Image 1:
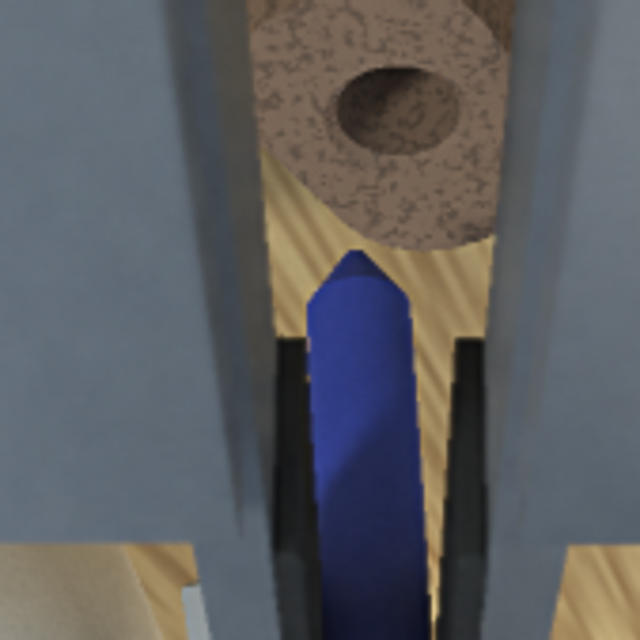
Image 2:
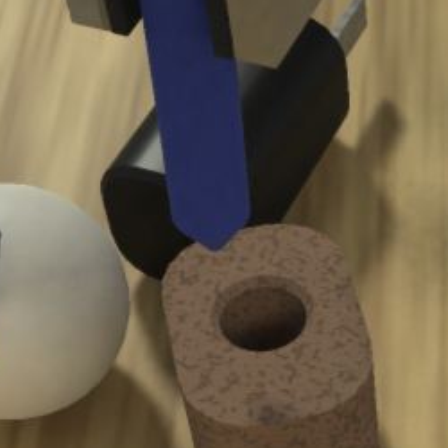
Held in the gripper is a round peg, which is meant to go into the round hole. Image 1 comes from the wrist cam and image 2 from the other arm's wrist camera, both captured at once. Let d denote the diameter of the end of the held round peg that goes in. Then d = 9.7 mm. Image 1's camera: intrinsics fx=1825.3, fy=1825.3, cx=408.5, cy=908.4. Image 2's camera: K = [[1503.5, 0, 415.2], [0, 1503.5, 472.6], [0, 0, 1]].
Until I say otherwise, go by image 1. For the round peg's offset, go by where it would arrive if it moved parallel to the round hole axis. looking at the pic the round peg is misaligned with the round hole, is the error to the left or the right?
to the left
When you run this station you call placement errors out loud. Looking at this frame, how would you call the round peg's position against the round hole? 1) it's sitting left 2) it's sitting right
1
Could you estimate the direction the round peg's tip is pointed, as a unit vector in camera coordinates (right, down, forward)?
[-0.06, -0.95, 0.31]
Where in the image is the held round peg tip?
(355, 257)
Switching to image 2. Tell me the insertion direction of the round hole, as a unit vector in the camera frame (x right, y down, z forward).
[0.03, 0.60, 0.80]
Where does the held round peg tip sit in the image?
(214, 245)
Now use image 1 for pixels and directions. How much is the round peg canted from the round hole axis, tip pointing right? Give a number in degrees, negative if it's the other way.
-3.1
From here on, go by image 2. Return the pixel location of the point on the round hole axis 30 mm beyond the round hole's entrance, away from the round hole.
(235, 140)
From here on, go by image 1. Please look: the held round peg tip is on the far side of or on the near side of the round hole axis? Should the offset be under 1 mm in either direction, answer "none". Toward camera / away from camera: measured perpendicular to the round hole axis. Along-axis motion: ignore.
Far side
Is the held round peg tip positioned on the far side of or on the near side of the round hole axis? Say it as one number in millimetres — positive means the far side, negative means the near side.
2.3
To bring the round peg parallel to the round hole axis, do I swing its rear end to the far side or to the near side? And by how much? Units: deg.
Far side, 0.1°
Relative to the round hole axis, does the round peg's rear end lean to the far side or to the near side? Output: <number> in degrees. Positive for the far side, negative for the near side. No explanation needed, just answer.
-0.1
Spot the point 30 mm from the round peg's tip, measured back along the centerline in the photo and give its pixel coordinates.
(372, 540)
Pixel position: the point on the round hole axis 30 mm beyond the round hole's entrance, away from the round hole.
(399, 394)
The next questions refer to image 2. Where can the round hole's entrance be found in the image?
(262, 313)
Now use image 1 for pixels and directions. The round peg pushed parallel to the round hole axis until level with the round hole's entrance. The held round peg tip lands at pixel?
(356, 138)
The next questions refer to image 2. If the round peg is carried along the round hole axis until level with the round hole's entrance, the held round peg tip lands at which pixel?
(228, 317)
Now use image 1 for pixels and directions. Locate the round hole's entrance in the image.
(398, 121)
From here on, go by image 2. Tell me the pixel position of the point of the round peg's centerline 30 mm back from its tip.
(192, 54)
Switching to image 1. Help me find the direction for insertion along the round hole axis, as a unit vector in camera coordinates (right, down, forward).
[0.00, -0.95, 0.31]
